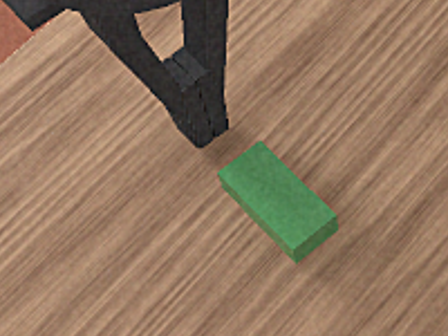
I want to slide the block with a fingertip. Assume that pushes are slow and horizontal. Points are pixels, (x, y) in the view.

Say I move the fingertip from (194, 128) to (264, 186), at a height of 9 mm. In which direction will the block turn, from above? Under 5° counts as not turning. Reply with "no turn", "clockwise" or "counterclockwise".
no turn
